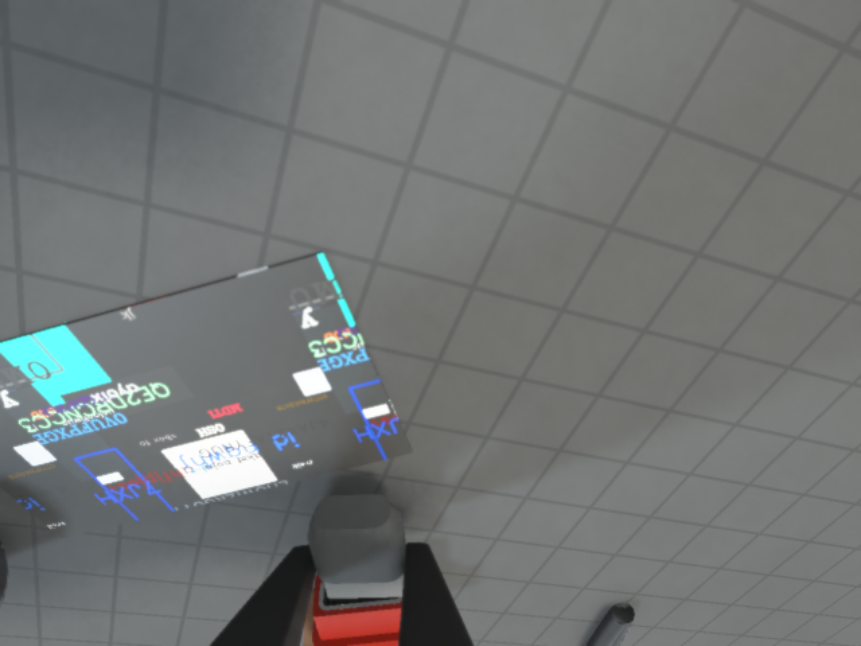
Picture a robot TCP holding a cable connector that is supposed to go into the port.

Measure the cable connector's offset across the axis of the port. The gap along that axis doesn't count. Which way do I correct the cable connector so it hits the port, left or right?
left
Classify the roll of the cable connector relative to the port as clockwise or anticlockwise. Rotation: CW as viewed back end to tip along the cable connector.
Clockwise
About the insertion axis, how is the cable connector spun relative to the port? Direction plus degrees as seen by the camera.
CW 5°
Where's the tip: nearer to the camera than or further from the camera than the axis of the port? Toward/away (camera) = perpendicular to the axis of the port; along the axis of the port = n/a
Nearer
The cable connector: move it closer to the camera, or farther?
Farther
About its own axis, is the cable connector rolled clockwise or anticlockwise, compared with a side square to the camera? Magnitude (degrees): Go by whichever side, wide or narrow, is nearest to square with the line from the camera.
15 degrees clockwise
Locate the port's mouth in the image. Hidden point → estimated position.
x=361, y=590
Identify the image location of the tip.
x=367, y=586
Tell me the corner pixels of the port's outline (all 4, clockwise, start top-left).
x=324, y=582, x=399, y=575, x=400, y=598, x=322, y=606
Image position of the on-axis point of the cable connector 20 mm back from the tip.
x=358, y=540
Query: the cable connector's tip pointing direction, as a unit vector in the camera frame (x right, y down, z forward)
[0.03, 0.79, 0.61]
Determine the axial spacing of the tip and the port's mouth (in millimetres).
5
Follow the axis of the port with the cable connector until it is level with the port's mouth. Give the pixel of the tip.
x=369, y=596
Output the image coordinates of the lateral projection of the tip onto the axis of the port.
x=359, y=581
